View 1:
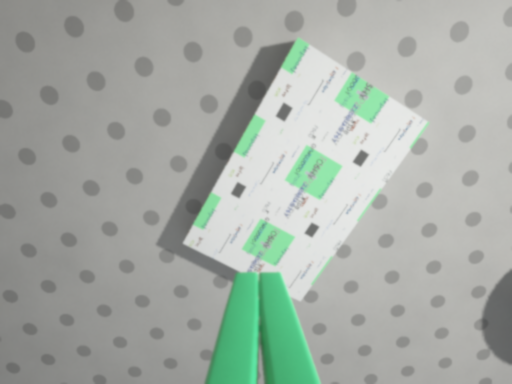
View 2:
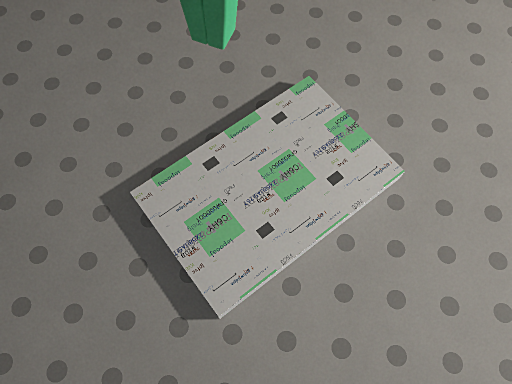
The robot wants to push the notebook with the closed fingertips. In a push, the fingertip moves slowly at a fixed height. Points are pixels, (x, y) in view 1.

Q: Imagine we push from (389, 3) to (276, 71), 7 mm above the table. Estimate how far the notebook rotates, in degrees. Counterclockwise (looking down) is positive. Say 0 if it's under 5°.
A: 16
